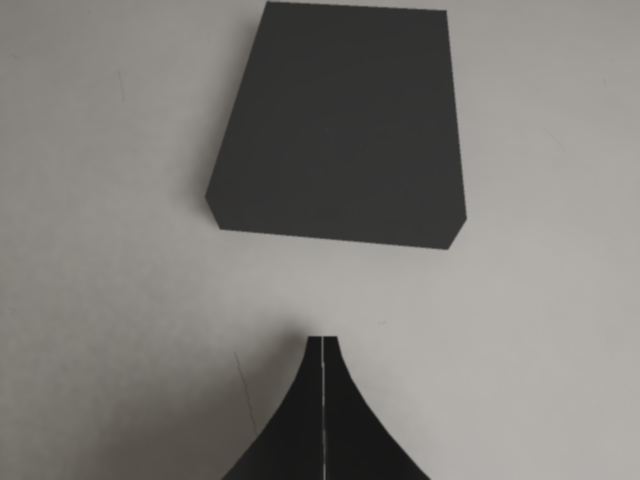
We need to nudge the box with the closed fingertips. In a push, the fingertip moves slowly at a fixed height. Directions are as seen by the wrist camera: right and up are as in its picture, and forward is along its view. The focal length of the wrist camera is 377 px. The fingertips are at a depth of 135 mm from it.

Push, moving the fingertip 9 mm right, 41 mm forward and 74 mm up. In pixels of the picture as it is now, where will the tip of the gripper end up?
[340, 163]

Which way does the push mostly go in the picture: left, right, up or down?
up

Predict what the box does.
It slides along with almost no turn.

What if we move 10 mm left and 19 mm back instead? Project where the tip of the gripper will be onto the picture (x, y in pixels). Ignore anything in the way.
[291, 364]
